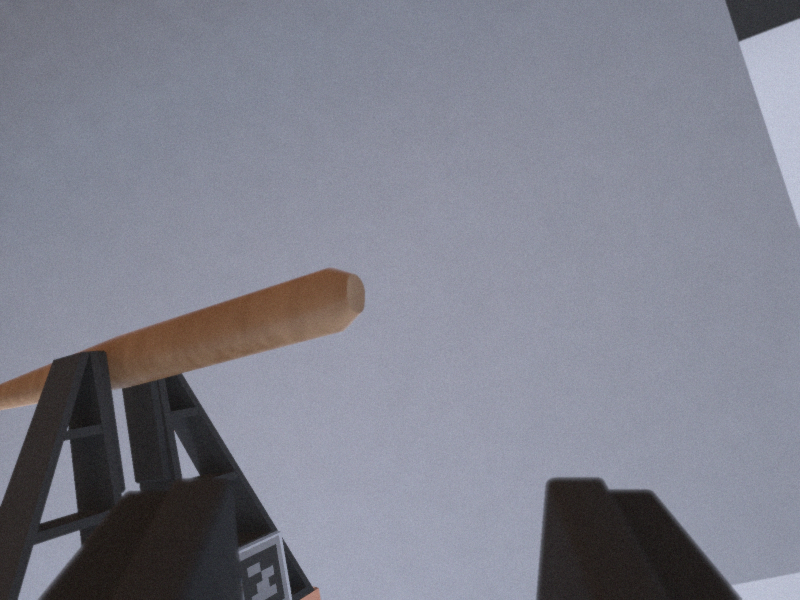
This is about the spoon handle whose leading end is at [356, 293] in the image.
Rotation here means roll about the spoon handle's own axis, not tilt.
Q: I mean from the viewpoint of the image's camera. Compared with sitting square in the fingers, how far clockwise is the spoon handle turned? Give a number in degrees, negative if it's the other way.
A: 24
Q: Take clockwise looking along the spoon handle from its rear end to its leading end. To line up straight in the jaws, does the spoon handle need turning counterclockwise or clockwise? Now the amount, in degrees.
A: Clockwise, 24°
